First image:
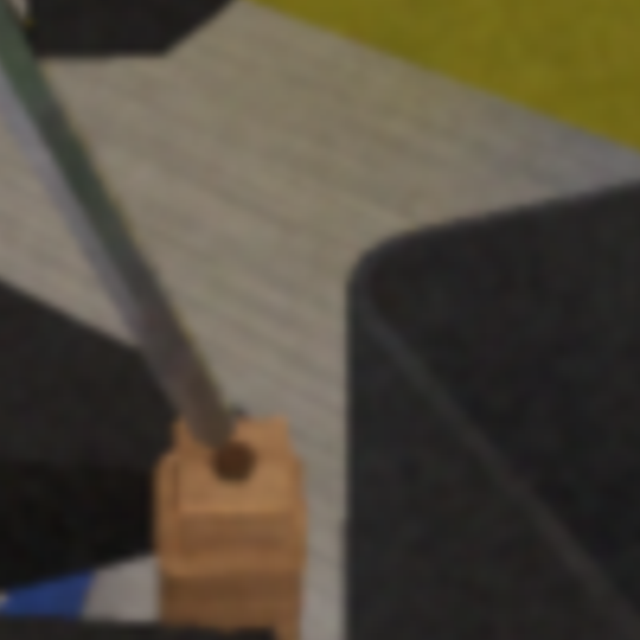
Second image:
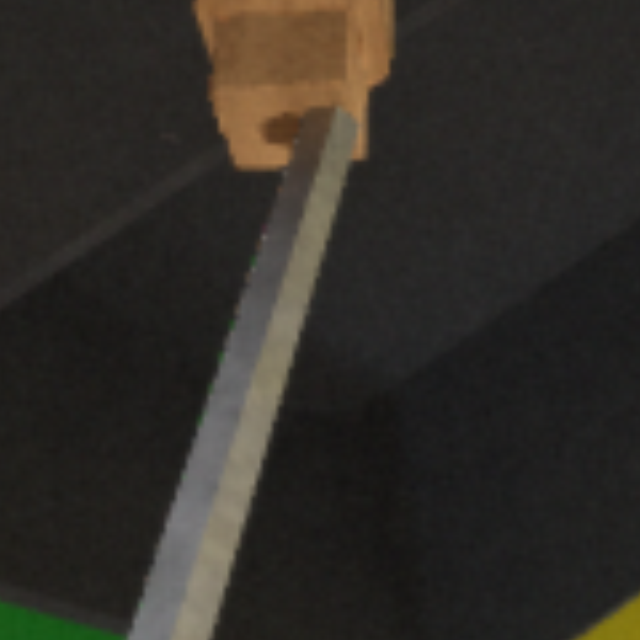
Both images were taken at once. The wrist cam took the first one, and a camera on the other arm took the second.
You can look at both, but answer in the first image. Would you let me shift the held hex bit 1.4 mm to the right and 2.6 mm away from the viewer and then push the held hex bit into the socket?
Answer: No. That move goes the wrong way. Tilt the held hex bit's rear end 14° to the right and 9° away from the viewer, pivoting on its tip. Twist it 21° anticlockwise, as seen from its rear end. Shift the held hex bit 1.4 mm to the right and 2.6 mm toward the viewer. Then slide it straight in.
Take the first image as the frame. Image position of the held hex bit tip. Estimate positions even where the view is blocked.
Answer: (216, 428)
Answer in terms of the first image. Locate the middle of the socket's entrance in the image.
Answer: (233, 461)
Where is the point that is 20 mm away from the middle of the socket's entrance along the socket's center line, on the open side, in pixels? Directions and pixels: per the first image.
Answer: (238, 307)
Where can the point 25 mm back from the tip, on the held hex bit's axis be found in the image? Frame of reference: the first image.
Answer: (133, 281)
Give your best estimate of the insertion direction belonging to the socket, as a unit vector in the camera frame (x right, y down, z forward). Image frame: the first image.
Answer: [-0.11, 0.72, 0.69]
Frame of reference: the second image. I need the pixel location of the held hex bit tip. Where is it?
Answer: (330, 123)
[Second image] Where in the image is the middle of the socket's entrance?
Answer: (289, 130)
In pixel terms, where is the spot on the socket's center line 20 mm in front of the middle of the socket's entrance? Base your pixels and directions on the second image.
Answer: (270, 443)
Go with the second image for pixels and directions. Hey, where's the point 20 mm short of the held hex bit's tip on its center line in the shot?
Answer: (246, 391)
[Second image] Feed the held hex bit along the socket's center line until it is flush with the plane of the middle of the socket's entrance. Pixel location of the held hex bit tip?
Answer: (330, 115)
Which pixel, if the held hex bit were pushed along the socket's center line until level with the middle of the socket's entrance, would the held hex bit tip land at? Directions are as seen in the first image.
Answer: (216, 432)
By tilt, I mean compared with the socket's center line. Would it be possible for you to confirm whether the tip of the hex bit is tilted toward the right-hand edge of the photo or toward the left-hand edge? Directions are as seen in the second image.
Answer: It is tilted toward the right-hand edge.
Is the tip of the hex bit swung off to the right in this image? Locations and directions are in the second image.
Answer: Yes.
